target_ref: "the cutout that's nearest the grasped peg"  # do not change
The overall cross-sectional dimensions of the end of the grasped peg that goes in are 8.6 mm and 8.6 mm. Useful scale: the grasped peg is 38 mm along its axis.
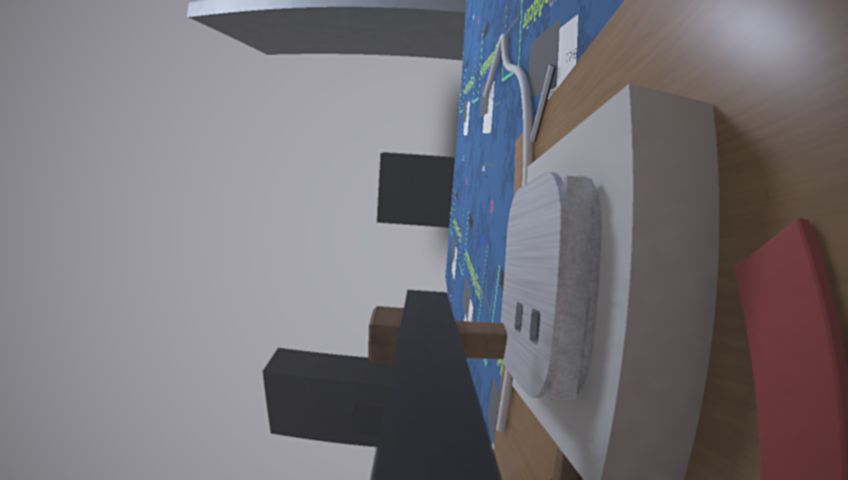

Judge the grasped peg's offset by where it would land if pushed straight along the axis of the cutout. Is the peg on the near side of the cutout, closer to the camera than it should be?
No
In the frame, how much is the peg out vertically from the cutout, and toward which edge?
5 mm, toward the bottom edge
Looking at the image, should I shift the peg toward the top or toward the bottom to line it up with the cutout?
Shift it toward the top of the image.
